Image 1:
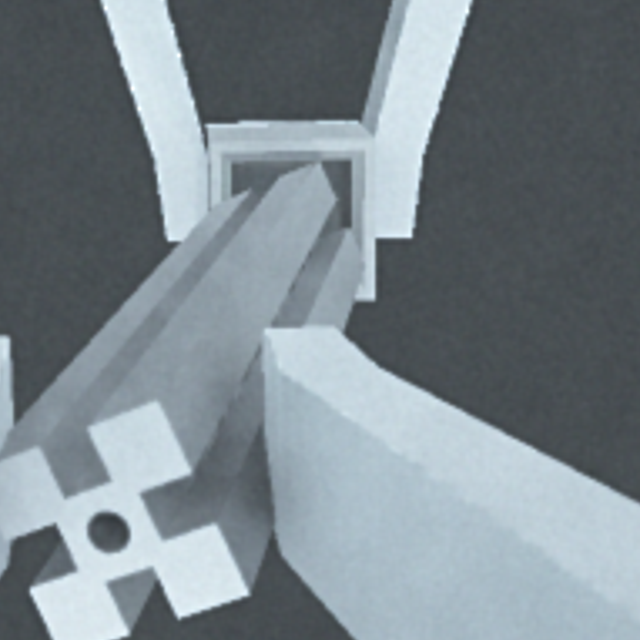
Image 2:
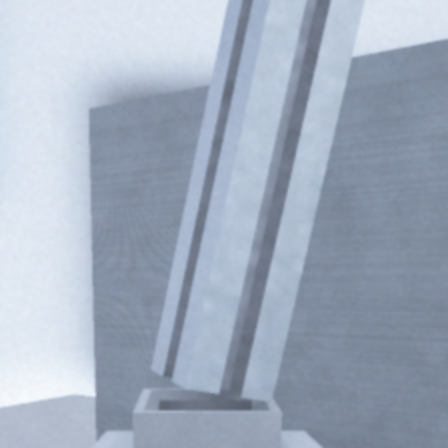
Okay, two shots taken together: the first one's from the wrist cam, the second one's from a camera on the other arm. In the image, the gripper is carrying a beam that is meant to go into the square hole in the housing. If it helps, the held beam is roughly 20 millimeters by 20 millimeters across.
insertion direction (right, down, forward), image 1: [0.03, -0.18, 0.98]
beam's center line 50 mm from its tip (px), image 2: [261, 150]
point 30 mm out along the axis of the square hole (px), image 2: [206, 257]
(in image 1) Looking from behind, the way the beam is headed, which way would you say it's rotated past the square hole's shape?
Counterclockwise.
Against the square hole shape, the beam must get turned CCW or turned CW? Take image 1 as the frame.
CW
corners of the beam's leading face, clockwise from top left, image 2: [150, 369], [229, 382], [271, 401], [185, 389]
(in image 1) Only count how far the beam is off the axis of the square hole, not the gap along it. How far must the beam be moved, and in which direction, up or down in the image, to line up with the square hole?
2 mm up
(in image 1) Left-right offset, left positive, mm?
1 mm
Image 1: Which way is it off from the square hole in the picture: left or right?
Left
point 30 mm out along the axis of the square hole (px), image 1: [307, 259]
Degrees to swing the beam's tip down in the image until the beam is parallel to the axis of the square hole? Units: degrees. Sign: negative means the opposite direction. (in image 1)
1
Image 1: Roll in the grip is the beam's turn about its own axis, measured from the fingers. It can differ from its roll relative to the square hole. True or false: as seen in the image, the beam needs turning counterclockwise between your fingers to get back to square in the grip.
False
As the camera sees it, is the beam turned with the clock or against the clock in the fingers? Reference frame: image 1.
against
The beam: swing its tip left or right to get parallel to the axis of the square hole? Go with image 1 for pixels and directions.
left
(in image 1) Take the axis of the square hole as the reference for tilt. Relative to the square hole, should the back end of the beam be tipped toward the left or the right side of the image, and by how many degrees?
Toward the right side, 12 degrees
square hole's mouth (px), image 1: [292, 221]
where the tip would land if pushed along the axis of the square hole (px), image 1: [288, 231]
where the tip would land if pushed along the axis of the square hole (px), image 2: [209, 398]
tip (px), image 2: [209, 385]
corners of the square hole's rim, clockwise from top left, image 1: [231, 163], [352, 161], [352, 278], [233, 281]
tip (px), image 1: [290, 234]
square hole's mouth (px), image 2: [206, 399]
